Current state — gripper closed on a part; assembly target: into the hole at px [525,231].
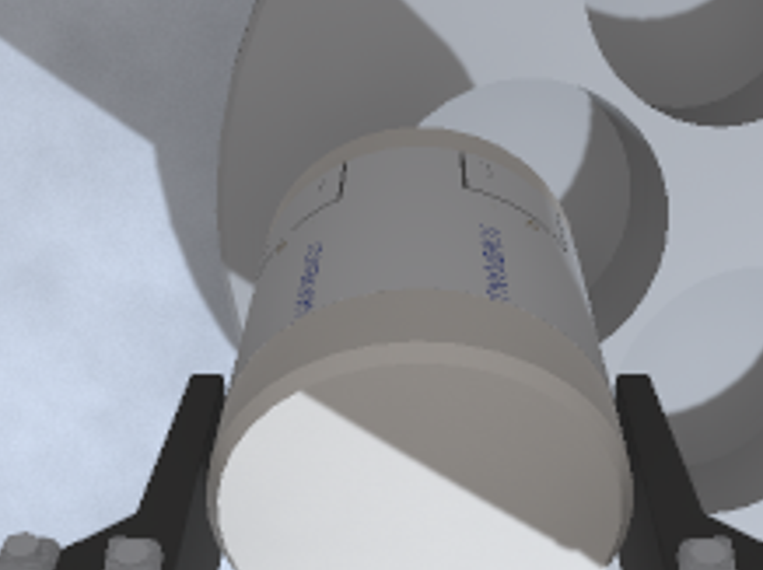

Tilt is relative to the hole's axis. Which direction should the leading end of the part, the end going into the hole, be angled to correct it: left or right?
left
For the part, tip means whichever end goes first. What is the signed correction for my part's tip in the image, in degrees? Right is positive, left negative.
-8°
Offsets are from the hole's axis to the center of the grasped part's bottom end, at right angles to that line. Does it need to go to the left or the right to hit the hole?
right
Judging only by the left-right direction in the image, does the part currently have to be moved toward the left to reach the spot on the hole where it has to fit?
No
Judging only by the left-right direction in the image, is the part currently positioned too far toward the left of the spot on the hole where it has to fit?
Yes
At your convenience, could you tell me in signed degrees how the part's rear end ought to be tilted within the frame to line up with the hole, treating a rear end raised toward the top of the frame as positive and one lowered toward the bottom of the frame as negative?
+12°
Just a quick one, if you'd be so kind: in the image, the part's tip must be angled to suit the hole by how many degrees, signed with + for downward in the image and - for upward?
+12°
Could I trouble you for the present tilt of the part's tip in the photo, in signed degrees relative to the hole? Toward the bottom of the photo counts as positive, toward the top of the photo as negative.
-12°
